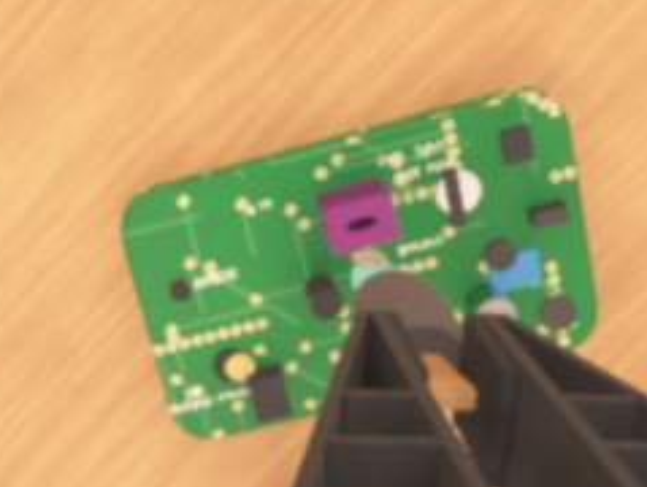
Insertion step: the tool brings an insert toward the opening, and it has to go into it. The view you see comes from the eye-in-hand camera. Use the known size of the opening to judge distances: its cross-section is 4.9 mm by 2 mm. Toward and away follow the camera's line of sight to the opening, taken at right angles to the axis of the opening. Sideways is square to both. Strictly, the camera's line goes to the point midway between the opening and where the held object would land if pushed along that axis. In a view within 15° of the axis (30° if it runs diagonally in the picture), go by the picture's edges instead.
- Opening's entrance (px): [362, 224]
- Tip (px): [367, 255]
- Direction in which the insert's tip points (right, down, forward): [0.02, -0.39, 0.92]
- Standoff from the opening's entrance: 27 mm
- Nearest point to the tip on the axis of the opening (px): [391, 277]
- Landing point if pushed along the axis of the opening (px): [340, 204]
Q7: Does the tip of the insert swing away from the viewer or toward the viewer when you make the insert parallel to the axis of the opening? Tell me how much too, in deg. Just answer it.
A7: 0.6 degrees away
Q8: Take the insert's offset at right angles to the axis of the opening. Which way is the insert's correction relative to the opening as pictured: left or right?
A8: Right
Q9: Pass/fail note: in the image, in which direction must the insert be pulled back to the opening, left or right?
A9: Right
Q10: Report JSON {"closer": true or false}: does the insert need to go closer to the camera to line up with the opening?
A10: {"closer": false}
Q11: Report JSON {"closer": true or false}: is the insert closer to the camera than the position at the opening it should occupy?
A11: {"closer": true}
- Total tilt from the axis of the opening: 0.6 degrees
